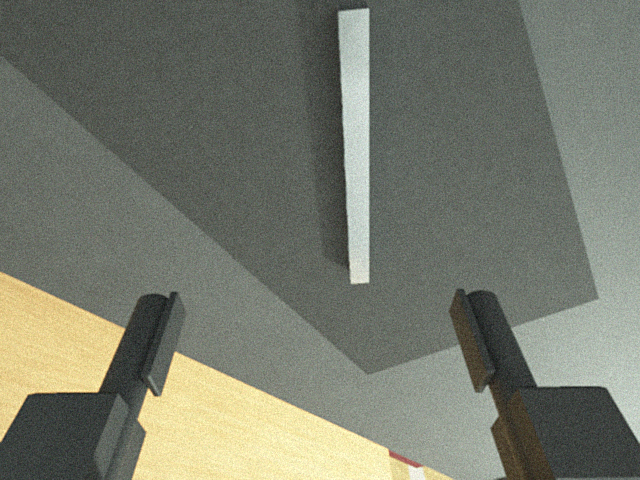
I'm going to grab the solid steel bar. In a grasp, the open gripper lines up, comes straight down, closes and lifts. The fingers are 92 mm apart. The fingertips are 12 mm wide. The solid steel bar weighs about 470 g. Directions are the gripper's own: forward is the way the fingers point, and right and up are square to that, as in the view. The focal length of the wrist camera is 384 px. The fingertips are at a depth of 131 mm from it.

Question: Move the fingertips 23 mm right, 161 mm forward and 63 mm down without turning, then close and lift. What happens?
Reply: It's held firmly, and lifts cleanly.

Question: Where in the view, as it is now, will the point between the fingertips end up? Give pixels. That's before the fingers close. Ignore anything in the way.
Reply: (347, 188)

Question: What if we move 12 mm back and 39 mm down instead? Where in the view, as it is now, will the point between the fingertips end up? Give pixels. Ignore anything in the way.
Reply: (318, 388)

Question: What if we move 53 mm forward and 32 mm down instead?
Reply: (317, 258)

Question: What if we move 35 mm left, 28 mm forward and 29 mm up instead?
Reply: (213, 185)

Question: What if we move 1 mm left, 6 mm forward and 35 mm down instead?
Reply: (315, 342)
